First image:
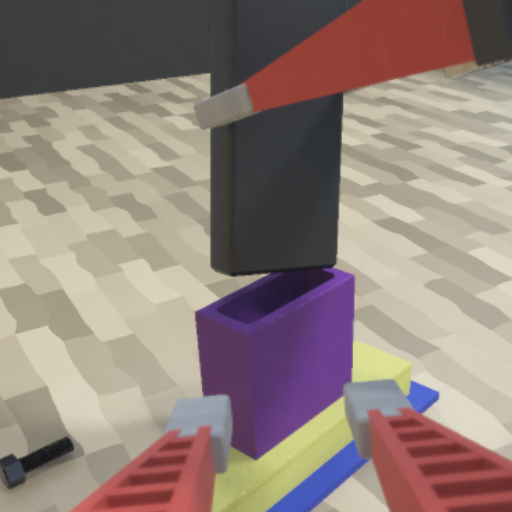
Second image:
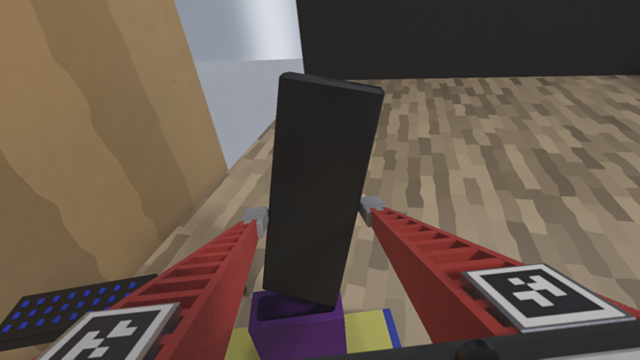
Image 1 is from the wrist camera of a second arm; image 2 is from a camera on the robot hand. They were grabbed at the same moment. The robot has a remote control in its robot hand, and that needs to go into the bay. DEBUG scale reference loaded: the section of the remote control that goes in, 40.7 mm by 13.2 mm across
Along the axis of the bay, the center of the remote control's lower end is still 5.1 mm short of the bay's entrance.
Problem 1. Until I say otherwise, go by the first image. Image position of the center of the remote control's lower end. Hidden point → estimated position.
[275, 269]
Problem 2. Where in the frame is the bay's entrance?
[278, 291]
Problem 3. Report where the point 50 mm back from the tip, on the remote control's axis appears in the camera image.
[278, 103]
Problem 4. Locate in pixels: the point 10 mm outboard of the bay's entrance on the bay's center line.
[277, 262]
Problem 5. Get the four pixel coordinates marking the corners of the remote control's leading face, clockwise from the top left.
[214, 271], [313, 263], [332, 268], [231, 276]
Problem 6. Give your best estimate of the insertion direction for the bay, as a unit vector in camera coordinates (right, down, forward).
[0.01, 0.86, 0.51]
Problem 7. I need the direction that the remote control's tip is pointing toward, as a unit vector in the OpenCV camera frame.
[-0.03, 0.97, 0.24]
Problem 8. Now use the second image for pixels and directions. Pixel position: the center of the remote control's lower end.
[300, 290]
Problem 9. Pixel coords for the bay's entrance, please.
[295, 303]
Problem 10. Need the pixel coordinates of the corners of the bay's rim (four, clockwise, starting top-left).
[258, 296], [332, 287], [336, 311], [255, 322]
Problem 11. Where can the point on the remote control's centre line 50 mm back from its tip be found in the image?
[312, 212]
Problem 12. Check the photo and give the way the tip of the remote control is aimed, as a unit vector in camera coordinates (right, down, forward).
[-0.14, 0.90, 0.41]
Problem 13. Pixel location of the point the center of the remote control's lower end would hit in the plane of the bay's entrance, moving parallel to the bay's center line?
[301, 296]
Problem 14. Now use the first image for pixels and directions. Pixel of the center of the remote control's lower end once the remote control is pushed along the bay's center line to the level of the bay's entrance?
[276, 284]
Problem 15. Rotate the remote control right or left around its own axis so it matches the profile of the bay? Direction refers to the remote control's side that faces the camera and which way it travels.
right
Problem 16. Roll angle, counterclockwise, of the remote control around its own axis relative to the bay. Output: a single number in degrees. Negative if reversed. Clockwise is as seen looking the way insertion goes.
-14
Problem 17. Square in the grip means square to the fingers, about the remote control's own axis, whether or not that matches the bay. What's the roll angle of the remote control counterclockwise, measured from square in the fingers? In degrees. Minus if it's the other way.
-14
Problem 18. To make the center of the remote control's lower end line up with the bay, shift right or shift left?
right
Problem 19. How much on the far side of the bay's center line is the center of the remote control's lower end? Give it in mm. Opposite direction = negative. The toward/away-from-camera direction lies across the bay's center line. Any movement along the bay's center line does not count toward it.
+5.3
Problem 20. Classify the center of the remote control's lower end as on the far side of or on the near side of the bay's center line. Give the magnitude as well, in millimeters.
far side, 5.3 mm
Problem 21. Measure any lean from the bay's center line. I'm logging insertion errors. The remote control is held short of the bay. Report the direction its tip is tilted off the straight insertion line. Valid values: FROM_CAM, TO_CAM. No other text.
TO_CAM
